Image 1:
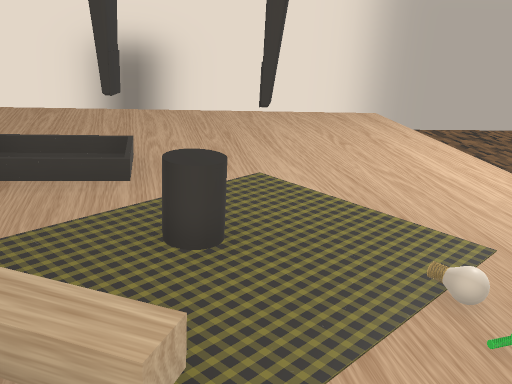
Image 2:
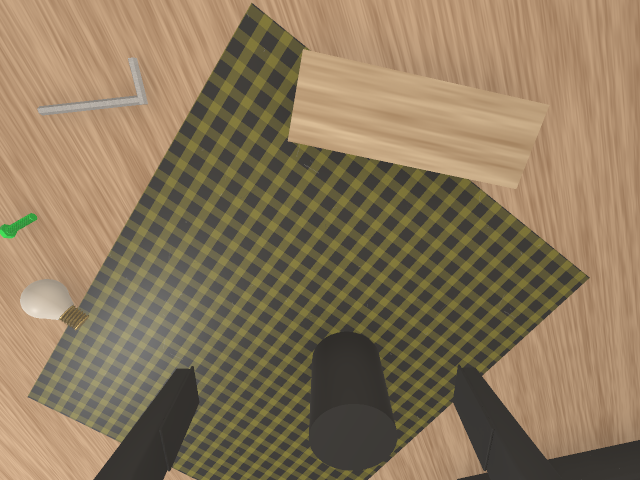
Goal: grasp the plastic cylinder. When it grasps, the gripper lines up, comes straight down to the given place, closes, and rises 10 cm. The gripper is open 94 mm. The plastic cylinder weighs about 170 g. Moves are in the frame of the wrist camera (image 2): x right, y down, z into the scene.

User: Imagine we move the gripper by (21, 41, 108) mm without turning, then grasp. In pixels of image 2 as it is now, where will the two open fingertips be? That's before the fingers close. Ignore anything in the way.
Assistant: (284, 379) and (424, 378)

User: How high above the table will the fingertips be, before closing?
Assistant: 54 mm

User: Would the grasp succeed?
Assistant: No

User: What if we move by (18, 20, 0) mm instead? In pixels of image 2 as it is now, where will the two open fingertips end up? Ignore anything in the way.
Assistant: (245, 439) and (503, 438)

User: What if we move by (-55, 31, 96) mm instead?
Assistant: (163, 372) and (310, 371)

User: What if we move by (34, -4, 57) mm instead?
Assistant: (298, 332) and (479, 331)

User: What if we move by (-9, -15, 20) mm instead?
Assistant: (192, 328) and (415, 327)

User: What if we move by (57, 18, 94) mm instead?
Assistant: (338, 352) and (488, 351)

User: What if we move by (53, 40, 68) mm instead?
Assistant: (333, 407) and (503, 406)

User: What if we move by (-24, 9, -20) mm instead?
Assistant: (96, 440) and (401, 440)
